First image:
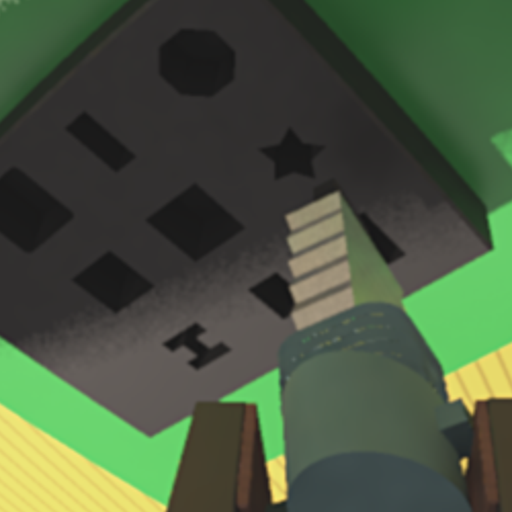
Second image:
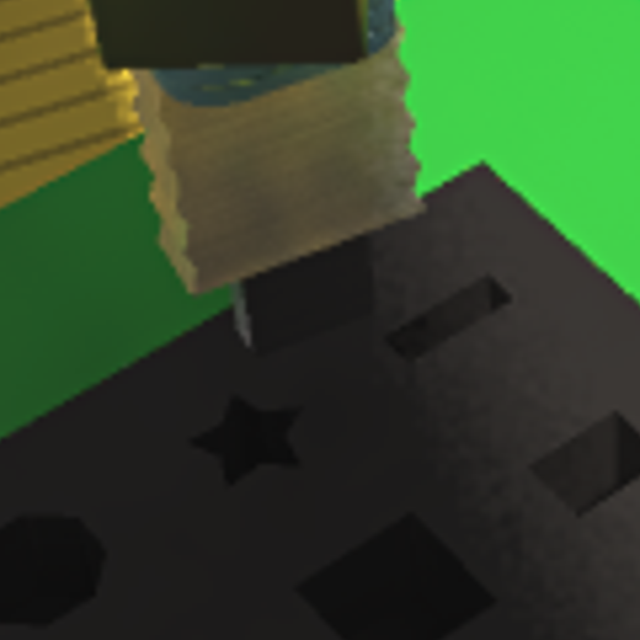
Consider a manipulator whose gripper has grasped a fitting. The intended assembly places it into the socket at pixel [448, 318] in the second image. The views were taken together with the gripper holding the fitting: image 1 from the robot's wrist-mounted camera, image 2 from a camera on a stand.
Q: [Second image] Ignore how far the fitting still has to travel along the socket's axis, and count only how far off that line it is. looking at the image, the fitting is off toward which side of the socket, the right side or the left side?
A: the left side

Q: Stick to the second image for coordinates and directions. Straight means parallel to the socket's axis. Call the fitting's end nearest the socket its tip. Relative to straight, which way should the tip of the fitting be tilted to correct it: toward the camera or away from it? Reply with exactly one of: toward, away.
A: away

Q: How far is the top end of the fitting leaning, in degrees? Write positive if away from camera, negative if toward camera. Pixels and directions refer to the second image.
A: +5°

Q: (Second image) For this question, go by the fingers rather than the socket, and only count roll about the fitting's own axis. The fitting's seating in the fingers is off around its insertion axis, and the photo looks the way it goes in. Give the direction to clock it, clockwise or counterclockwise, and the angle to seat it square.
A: clockwise, 26°

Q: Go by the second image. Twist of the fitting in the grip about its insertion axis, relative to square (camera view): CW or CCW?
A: CCW

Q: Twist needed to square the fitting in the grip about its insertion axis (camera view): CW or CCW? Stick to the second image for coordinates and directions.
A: CW

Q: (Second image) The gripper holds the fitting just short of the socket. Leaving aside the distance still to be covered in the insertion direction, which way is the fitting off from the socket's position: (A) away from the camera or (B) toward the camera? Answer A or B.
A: B

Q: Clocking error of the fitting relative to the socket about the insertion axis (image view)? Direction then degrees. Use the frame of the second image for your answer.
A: CW 11 deg
